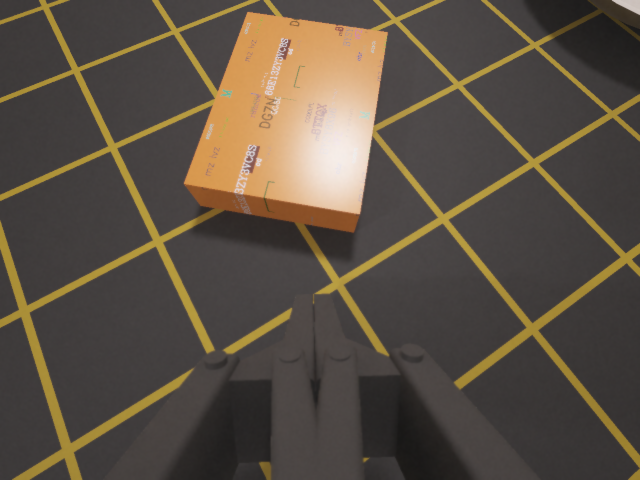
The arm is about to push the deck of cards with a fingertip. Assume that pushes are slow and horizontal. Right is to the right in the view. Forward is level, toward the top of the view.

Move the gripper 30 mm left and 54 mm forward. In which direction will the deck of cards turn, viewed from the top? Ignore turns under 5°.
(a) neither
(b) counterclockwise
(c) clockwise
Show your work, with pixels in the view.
The push goes from (313, 323) to (235, 176).
In the view, it goes mostly up.
The center of mass is at (297, 115).
The push's line passes left of the center of mass.
Pushing up, left of the center of mass, turns it clockwise.
Answer: c

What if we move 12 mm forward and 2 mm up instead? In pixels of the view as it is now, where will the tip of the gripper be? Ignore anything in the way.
(314, 285)
